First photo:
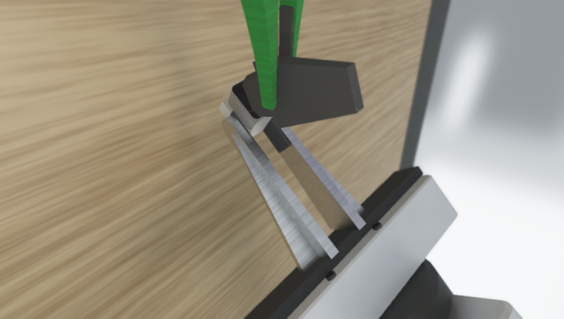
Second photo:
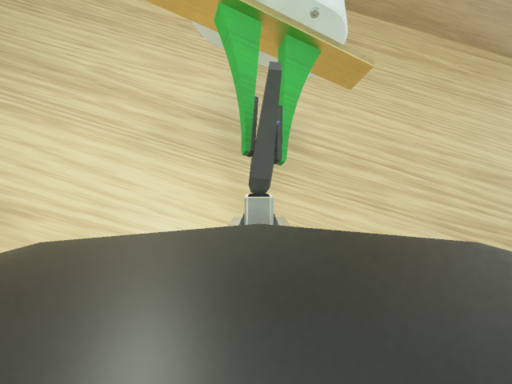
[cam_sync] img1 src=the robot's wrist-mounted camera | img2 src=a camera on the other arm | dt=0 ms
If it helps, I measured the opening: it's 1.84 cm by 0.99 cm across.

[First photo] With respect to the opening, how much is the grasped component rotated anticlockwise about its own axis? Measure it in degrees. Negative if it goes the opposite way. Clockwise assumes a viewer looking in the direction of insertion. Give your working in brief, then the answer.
Across its tip, its midline runs from [247, 79] to [258, 108]
Matched to the opening, that would run from [247, 79] to [259, 108]
So it's rolled about 1° clockwise
Answer: -1

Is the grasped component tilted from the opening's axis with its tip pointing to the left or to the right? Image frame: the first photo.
Left

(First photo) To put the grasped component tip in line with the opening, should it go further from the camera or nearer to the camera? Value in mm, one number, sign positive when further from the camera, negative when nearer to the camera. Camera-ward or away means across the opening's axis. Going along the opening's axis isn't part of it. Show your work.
The first photo: tip at [253, 94], opening at [251, 98]
The second photo: tip at [258, 185], opening at [258, 195]
Let g be the gap along the axis, d the offset away from the first photo's camera, and s the offset to the right in the first photo
s ≈ 0.0 mm
In the first photo it looks 2.3 mm out along the axis: 0.5 g + 0.87 d = 2.3
In the second photo it looks 4.5 mm out along the axis: 1.0 g + 0.04 d - 0.07 s = 4.5
Solving: g = 4.5 mm, d = 0.1 mm
Answer: -0.1

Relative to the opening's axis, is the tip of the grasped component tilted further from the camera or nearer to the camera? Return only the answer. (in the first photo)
Further

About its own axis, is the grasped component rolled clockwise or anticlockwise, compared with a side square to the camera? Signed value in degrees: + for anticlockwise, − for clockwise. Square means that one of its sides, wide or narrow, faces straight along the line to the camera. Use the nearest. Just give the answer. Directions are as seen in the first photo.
21

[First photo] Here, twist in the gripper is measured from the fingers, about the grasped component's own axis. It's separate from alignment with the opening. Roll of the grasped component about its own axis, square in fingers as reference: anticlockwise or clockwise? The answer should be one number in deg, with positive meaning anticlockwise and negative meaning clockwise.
-12
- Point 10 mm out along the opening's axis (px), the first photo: [256, 87]
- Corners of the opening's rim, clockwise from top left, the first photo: [229, 87], [247, 77], [272, 109], [255, 120]
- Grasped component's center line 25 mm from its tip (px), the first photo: [293, 91]
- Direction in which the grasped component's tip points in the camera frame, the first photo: [-0.66, -0.14, 0.74]
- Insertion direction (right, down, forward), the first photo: [-0.31, 0.26, 0.91]
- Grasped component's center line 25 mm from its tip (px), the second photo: [265, 135]
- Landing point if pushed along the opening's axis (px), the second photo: [258, 195]
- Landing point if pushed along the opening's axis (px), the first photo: [251, 98]
